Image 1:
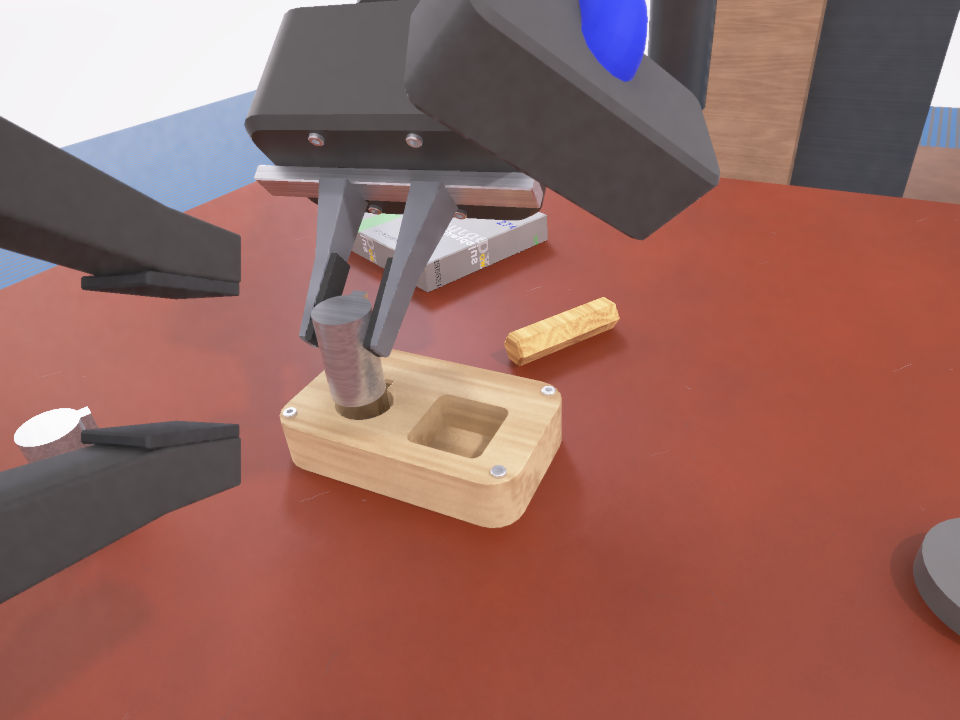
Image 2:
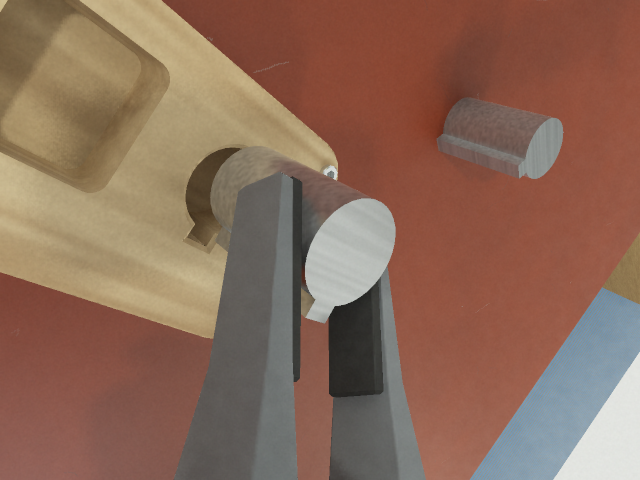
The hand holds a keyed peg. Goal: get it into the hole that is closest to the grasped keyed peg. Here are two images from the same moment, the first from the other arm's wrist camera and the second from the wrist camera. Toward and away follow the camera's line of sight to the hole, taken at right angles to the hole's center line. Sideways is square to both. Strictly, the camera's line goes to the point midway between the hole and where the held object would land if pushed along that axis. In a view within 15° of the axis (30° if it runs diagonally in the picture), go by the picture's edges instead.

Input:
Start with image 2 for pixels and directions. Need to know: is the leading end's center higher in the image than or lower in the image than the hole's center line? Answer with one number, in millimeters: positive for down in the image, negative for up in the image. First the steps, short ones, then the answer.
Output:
Leading end at [252, 191], hole at [230, 193]
Gap along the axis ≈ 6.5 mm
Pushed straight in, it lands at [236, 181]
Its miss has a component of 13.6 px up in the image
Scale that way ≈ 4.9 px/mm
Offset = 13.6 / 4.9 = 2.8 mm
So: -2.8

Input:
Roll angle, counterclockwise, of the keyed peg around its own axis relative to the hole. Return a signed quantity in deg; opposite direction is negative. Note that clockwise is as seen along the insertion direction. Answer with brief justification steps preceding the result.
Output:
Across its leading end, its midline runs from [227, 238] to [278, 143]
Matched to the hole, that would run from [224, 236] to [281, 145]
So it's rolled about 5° counterclockwise
So: 5
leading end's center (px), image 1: [358, 389]
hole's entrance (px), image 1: [365, 400]
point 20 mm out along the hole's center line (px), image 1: [355, 350]
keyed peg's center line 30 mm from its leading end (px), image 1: [341, 310]
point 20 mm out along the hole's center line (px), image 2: [284, 229]
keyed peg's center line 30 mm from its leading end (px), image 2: [351, 252]
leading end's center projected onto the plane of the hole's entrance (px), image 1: [361, 405]
